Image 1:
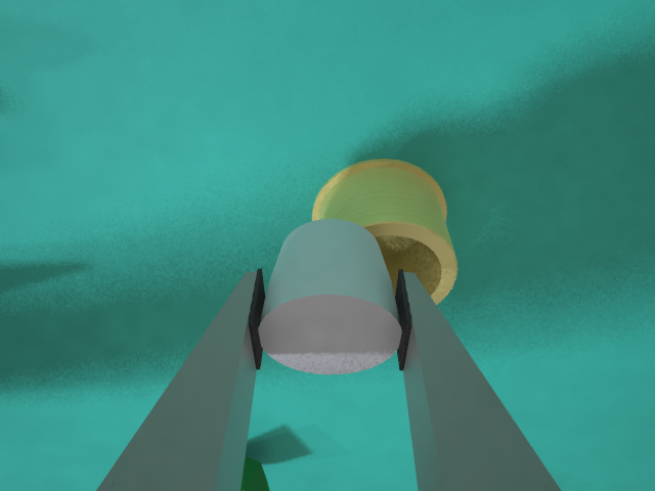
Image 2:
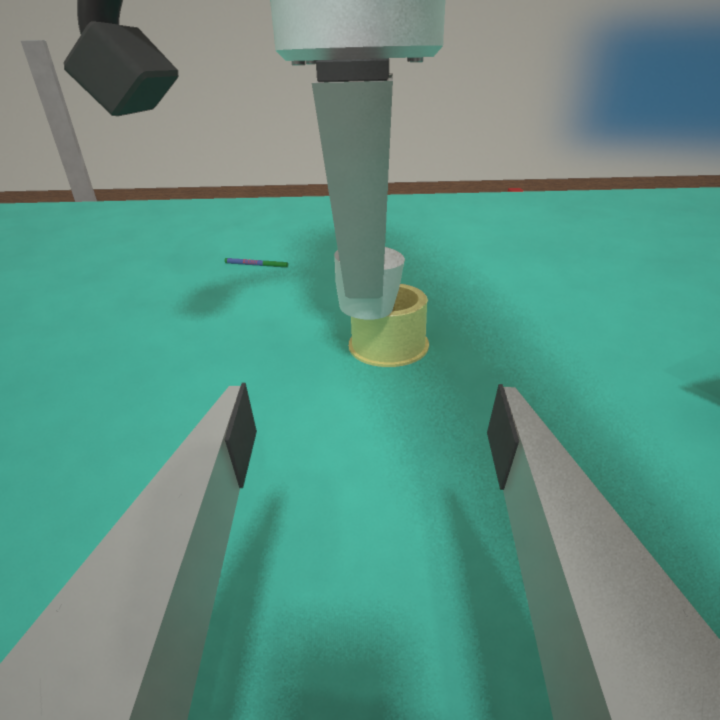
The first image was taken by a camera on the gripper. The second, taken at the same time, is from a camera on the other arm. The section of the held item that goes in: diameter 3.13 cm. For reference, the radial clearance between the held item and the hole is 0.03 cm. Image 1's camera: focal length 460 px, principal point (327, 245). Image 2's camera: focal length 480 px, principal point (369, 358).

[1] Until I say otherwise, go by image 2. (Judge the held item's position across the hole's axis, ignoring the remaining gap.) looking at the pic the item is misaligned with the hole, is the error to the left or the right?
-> to the left
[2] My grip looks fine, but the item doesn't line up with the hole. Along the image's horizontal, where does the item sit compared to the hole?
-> To the left of it.
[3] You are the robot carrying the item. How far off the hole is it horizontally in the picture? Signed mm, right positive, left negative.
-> -11.7 mm
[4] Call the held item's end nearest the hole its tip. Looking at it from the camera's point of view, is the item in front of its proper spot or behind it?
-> front
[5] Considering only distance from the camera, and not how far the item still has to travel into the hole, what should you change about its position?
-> Move it farther from the camera
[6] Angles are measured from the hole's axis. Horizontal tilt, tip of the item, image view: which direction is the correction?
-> Right
